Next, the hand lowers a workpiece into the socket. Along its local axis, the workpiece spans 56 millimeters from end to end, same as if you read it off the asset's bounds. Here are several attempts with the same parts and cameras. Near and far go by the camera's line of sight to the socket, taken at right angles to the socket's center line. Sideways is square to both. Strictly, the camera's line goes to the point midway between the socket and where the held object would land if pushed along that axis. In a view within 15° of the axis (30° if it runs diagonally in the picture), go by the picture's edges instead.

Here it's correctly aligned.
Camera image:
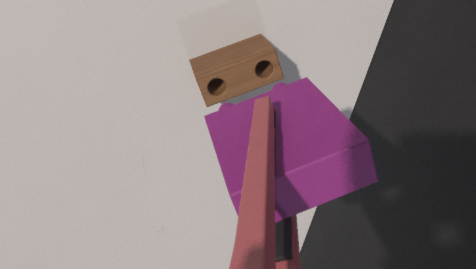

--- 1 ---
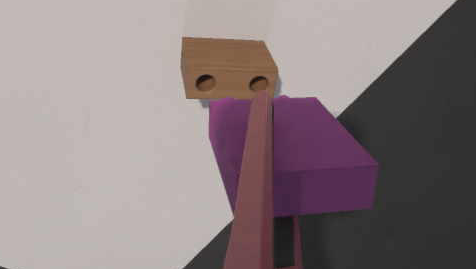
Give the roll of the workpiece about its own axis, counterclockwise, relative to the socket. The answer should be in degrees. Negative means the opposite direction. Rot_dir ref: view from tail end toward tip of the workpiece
4
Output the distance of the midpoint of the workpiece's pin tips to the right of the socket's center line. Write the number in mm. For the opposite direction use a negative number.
4.6
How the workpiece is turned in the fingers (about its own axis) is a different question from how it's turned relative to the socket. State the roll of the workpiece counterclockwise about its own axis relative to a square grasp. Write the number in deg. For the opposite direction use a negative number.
-20
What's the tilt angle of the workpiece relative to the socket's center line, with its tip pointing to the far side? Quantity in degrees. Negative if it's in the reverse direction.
10
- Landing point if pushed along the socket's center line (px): (248, 86)
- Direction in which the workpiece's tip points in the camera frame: [-0.23, -0.39, 0.89]

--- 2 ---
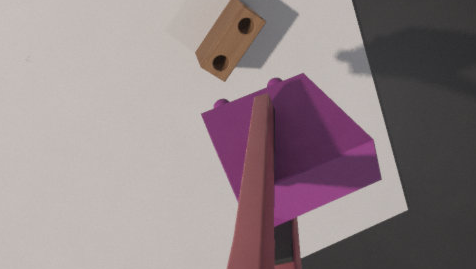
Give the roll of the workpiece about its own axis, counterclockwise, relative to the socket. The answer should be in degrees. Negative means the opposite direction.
-37
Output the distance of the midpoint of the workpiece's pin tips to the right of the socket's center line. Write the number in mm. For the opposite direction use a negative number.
-4.0
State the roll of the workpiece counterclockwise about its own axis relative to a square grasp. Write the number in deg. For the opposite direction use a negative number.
0
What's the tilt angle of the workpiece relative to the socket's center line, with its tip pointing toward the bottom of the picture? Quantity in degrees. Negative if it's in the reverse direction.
-3
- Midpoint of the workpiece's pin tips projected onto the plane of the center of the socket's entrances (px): (224, 54)
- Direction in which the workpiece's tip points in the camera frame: [-0.29, -0.42, 0.86]
